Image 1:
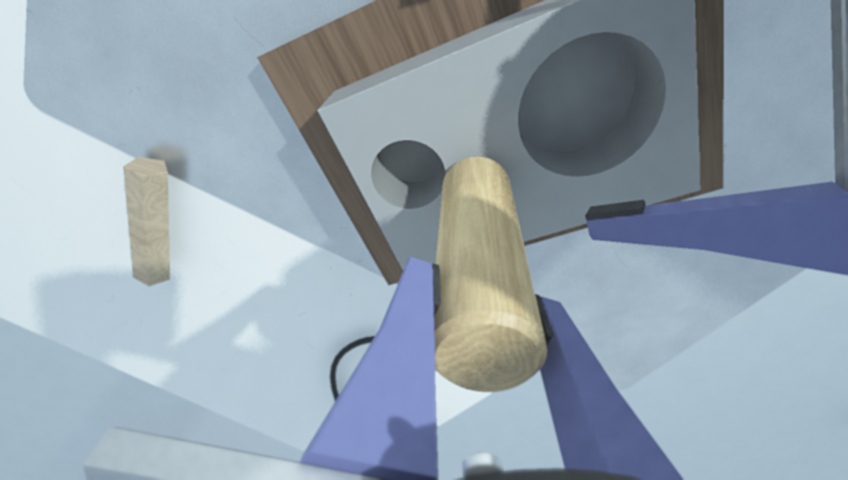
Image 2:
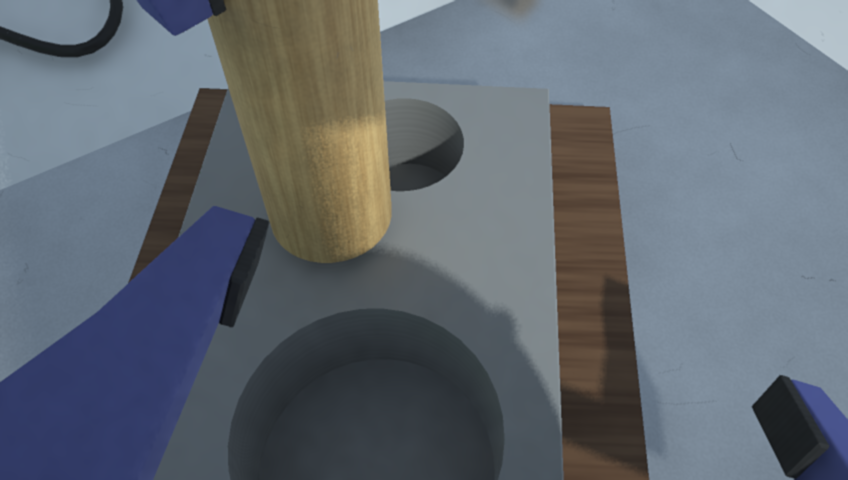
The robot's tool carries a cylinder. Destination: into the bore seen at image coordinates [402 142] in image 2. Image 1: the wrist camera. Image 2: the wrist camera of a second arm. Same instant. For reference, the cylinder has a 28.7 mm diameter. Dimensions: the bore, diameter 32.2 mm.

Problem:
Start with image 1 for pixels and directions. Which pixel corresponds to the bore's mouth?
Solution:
[408, 176]
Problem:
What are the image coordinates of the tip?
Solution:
[475, 186]
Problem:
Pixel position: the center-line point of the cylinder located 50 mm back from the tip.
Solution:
[480, 254]
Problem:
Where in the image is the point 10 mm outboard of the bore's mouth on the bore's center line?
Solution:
[406, 186]
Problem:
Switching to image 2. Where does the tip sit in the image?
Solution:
[332, 218]
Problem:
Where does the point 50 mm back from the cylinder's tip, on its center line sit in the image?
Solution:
[301, 48]
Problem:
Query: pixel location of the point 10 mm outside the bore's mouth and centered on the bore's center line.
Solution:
[400, 115]
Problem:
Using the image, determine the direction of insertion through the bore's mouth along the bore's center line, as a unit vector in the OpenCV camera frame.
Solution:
[0.00, 0.55, 0.83]
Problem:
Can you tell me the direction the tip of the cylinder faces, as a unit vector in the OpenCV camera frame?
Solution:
[-0.01, 0.59, 0.81]
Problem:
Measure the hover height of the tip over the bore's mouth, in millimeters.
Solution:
0.7 mm
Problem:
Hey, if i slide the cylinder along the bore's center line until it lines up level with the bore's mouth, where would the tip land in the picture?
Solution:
[332, 219]
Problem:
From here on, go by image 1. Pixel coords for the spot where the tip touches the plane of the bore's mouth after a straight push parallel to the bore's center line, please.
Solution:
[475, 185]
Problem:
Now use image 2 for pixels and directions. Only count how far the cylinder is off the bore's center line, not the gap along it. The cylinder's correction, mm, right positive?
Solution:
19.9 mm
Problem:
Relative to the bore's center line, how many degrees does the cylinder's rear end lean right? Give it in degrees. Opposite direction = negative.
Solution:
+1.1
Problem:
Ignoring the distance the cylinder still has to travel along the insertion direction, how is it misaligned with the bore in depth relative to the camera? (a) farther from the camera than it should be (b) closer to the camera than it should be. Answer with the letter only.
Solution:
b
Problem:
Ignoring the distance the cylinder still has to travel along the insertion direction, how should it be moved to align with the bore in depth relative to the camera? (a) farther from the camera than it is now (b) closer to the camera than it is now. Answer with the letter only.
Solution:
a
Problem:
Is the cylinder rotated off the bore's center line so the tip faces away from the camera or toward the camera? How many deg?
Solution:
Toward, 2.2°
